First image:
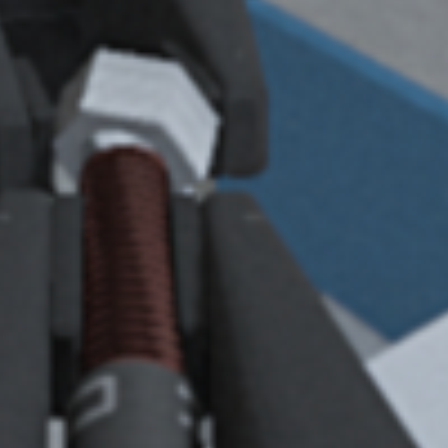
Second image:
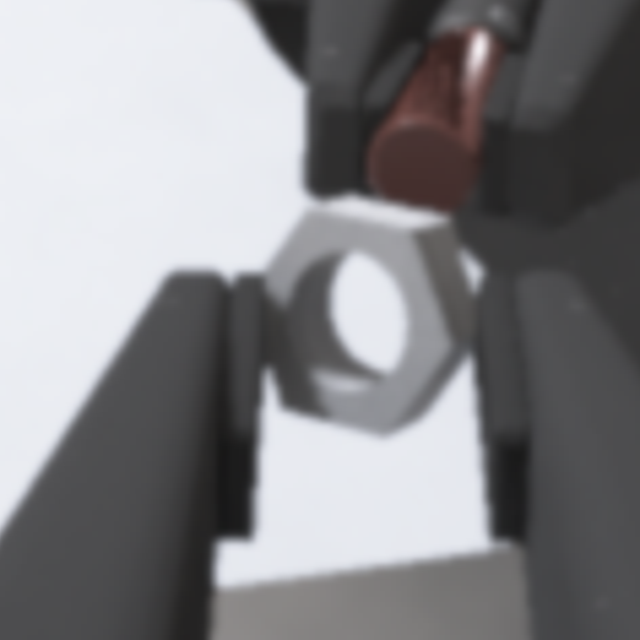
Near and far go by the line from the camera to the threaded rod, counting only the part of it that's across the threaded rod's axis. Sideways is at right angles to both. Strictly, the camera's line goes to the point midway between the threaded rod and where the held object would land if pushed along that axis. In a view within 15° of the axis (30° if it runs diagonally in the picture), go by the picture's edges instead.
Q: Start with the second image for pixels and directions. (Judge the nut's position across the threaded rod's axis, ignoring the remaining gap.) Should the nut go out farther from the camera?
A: No

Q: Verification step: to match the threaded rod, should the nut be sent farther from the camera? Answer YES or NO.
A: NO

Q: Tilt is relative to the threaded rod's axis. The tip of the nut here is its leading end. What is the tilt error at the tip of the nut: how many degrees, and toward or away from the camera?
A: 9.2° away from the camera

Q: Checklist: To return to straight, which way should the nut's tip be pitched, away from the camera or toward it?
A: The tip should be pitched 9.2° toward the camera.

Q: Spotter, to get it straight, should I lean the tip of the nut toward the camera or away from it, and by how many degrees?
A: Toward the camera, 9.2°

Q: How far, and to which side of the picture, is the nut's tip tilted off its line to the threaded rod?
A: 18.5° to the right

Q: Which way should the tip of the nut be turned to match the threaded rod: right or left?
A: Left
